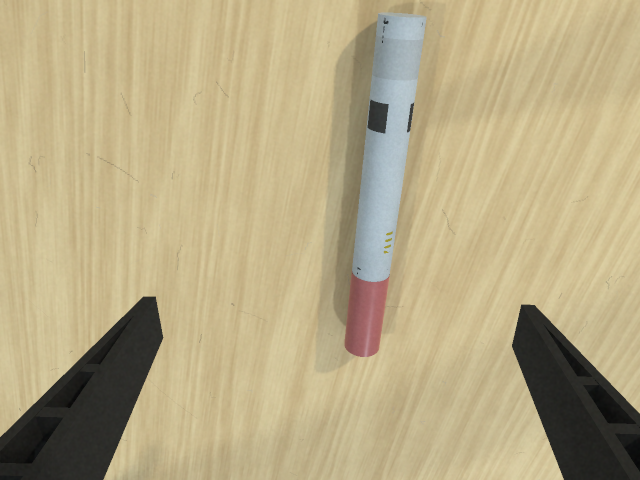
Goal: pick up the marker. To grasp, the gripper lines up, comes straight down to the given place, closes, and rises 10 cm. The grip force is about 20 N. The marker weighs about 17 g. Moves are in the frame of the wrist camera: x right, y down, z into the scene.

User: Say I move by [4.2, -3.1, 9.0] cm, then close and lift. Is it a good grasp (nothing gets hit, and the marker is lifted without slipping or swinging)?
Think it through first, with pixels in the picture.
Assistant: Open fingertips: [337, 204] and [535, 207]
Their height above the table: 0.7 cm
Way in: clear.
The fingers overlap it by 0.9 cm from their tips.
Width at the pads: 1.5 cm
Once gripped, the pads press on it head-on.
Weight: about 17 g
Center of mass: [378, 208], 0.1 cm horizontally from the middle of where it's gripped
The pads can hold that.
Answer: Yes.
